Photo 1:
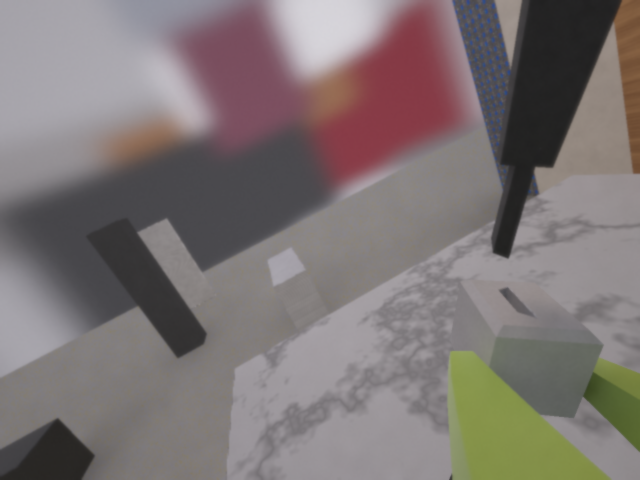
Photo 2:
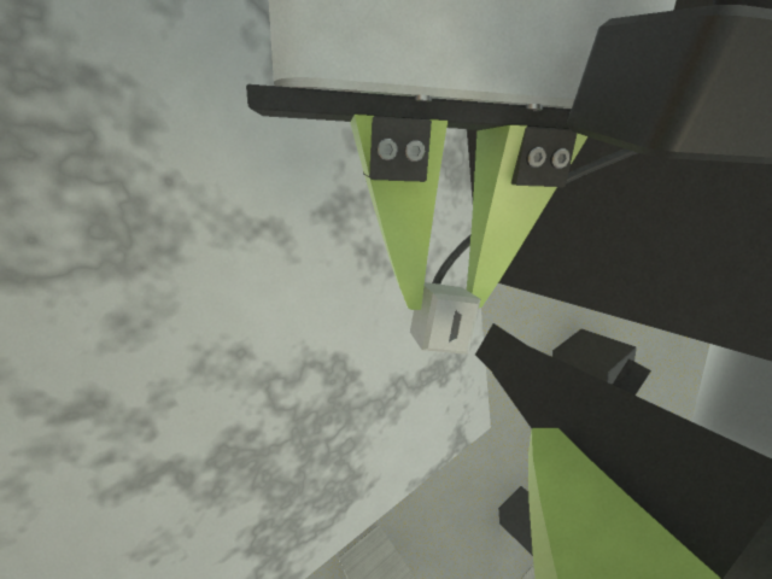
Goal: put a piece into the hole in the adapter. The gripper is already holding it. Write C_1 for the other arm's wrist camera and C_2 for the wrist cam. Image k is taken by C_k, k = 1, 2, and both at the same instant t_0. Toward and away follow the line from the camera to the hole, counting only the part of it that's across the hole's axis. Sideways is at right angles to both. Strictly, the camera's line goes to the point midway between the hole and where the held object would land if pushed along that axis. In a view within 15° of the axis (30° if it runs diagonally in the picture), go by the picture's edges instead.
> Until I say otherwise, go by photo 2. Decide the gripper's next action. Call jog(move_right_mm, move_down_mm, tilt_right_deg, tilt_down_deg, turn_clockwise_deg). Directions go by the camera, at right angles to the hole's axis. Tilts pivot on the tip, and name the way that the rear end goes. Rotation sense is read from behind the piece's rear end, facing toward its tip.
jog(-5.8, -0.5, 1, 2, -19)
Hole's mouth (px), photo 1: (514, 300)
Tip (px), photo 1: (498, 246)
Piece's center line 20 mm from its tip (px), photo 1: (526, 144)
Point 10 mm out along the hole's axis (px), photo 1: (525, 259)
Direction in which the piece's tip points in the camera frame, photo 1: [-0.01, 0.92, 0.38]
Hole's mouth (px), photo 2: (455, 326)
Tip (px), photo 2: (486, 340)
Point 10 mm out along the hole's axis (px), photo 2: (466, 336)
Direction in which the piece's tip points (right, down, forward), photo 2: [-0.14, -0.20, 0.97]
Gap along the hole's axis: 13 mm
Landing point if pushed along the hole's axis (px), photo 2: (471, 327)
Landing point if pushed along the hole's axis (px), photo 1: (487, 300)
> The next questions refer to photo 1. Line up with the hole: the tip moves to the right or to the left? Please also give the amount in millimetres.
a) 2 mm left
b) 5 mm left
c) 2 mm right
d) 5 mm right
d
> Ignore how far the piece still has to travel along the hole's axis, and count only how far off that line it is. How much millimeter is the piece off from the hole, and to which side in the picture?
5 mm to the left
